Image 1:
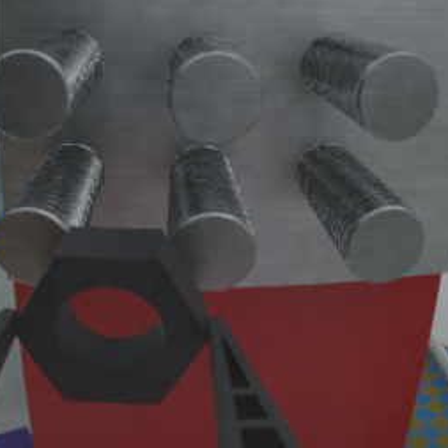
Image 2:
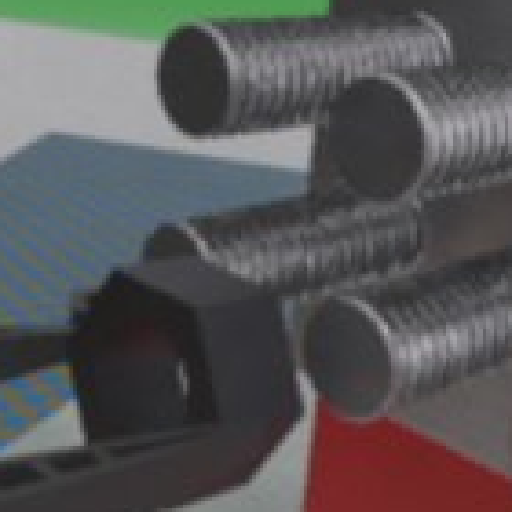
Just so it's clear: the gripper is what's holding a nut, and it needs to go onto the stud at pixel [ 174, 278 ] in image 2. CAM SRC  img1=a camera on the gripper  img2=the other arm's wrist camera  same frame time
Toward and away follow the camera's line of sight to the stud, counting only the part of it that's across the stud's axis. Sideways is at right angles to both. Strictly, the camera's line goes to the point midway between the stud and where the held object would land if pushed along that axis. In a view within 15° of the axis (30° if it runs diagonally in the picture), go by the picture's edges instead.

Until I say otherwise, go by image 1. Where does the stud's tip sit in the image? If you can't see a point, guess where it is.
(32, 249)
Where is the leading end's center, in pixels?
(117, 297)
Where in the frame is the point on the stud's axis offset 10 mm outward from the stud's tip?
(21, 269)
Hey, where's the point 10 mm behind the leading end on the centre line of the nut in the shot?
(112, 318)
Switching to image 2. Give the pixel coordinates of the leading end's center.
(222, 368)
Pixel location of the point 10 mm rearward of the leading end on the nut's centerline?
(175, 380)
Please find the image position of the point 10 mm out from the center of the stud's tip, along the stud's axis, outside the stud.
(127, 289)
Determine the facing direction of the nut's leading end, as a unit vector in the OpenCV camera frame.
[0.66, -0.07, 0.75]
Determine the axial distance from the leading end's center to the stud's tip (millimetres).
5
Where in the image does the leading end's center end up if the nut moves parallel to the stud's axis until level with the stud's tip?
(247, 360)
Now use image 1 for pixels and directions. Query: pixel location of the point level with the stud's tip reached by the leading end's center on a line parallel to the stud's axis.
(119, 285)
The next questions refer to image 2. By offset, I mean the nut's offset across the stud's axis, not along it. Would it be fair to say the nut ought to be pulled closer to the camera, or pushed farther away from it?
pushed
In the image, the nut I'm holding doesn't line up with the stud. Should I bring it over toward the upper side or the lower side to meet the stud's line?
upper
